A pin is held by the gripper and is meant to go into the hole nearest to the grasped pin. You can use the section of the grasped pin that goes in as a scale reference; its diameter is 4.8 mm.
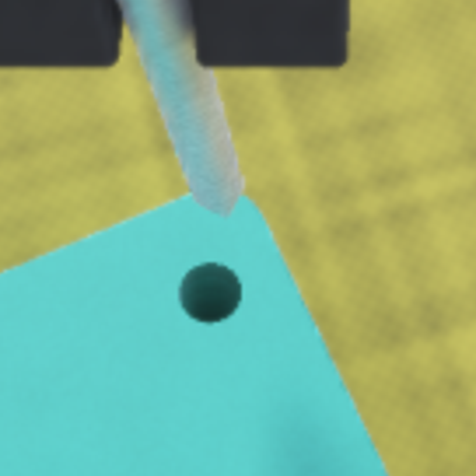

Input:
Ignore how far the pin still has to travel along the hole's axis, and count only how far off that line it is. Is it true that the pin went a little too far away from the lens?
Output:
Yes
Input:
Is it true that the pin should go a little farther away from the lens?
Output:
No
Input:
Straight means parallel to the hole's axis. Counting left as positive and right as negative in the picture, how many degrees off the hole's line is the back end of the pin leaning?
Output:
4°
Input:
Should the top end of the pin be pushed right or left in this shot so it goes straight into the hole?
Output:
Right.
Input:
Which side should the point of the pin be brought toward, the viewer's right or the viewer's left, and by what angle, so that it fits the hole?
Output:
The viewer's left, 4°
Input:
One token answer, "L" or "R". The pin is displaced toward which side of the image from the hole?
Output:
R
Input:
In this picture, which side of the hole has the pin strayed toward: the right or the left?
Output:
It has strayed toward the right.
